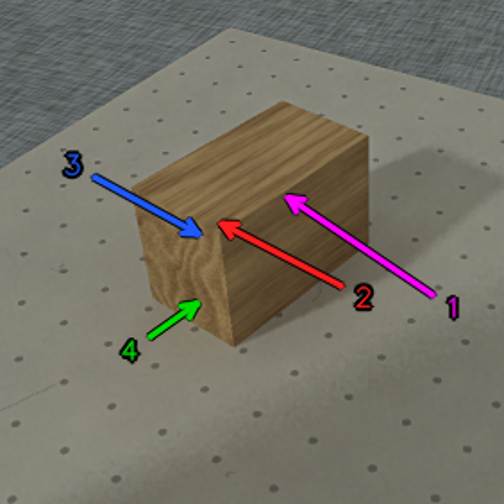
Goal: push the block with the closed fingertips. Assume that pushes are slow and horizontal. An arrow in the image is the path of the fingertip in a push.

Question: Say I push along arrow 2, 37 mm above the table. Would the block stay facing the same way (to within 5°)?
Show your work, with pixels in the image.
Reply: The push goes from [341, 286] to [221, 223].
In the image, it goes mostly left.
The center of mass is at [259, 217]. Projected to the push's height, it's at [257, 191].
The push's line passes below the center of mass.
Pushing left, below the center of mass, turns it clockwise.
Answer: No.
